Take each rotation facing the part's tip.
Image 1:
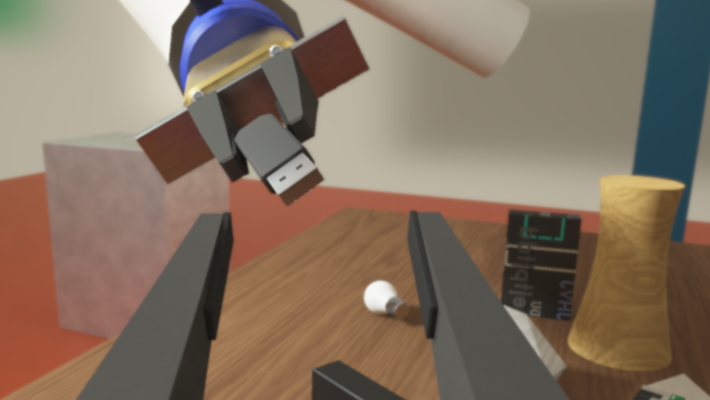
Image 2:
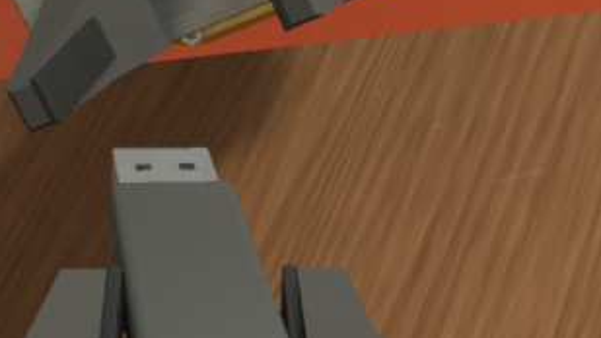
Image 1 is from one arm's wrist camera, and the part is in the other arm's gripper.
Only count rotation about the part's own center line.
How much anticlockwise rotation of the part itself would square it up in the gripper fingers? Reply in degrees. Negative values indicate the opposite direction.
-3

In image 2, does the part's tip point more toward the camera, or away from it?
Away
